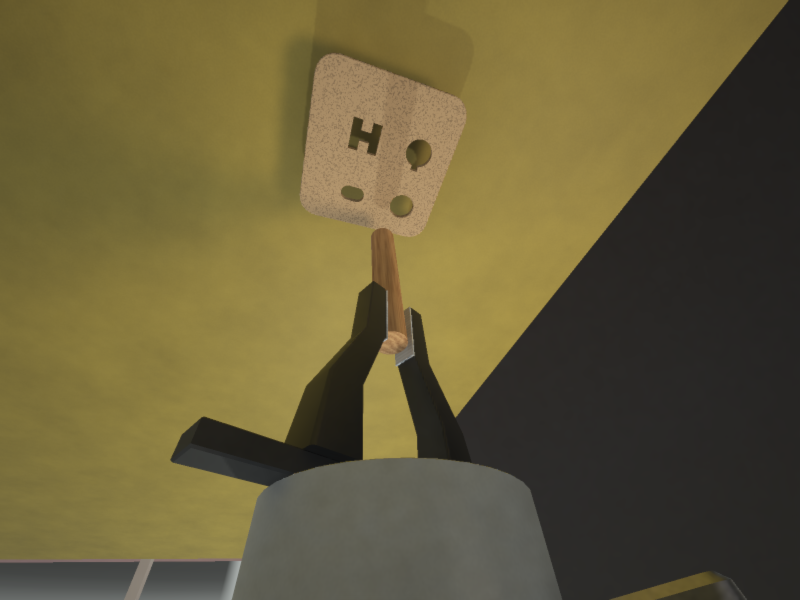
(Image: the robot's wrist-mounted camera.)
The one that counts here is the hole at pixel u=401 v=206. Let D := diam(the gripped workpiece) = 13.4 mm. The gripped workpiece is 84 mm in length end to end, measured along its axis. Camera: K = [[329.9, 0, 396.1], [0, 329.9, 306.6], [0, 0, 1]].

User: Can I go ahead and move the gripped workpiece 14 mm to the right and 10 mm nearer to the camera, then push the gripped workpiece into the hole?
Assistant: Yes. It's already straight, so go ahead.

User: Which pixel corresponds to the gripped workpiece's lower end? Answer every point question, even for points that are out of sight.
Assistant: [382, 238]

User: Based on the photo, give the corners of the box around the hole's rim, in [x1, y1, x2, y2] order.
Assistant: [389, 195, 413, 217]

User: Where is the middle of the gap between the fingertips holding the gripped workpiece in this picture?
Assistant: [390, 304]

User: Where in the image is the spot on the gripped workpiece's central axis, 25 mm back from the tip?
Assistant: [384, 261]

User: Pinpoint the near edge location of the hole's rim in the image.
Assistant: [400, 195]

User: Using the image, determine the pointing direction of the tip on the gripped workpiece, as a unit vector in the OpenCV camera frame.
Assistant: [-0.07, -0.65, 0.75]

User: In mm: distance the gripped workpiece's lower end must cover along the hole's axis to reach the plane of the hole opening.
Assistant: 16 mm

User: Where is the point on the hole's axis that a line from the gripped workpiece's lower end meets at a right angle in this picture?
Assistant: [403, 218]

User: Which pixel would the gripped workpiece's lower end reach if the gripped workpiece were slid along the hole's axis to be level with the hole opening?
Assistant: [381, 225]

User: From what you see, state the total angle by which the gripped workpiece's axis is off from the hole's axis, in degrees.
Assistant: 0.0
